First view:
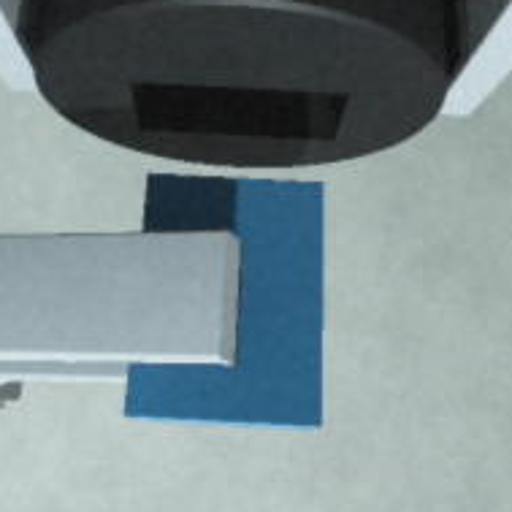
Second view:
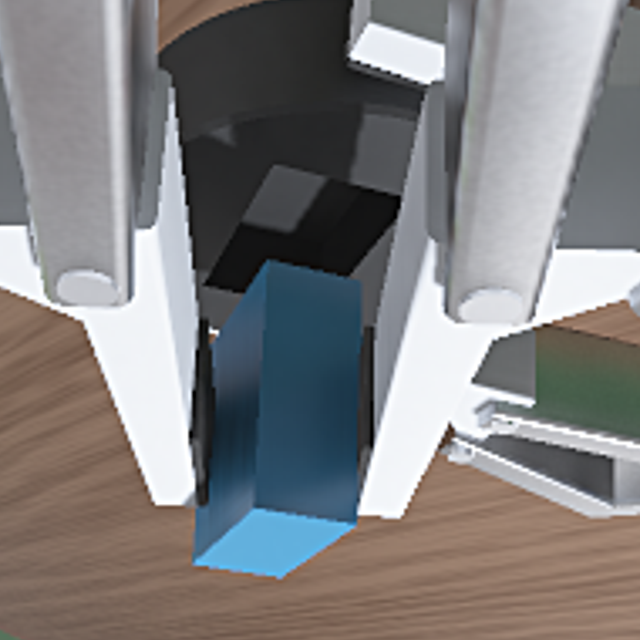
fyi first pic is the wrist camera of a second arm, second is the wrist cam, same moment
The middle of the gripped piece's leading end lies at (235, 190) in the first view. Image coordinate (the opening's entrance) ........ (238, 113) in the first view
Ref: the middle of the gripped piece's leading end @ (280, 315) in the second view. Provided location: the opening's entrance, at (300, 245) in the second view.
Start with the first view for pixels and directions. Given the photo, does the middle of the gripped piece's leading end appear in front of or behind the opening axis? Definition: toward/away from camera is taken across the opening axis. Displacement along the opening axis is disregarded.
Behind

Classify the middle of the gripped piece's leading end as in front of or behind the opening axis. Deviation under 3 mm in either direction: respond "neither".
neither

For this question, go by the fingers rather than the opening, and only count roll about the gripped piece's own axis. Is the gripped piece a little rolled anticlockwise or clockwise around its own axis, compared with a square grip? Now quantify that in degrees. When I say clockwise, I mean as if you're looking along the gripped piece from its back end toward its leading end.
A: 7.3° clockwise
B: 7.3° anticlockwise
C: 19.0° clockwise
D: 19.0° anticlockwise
C

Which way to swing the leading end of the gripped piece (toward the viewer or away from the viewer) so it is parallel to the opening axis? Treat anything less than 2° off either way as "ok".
ok

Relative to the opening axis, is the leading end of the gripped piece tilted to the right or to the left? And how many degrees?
0.0°
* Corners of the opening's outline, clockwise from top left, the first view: (129, 81), (350, 93), (334, 140), (139, 130)
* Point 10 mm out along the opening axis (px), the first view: (234, 179)
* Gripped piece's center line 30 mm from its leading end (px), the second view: (269, 542)
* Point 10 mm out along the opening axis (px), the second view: (297, 312)
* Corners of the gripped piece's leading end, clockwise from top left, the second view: (267, 258), (362, 280), (291, 363), (209, 346)
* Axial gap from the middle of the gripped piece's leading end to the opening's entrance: 11 mm
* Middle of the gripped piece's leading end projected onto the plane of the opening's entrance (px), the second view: (284, 242)
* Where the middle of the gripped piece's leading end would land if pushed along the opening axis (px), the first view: (238, 118)
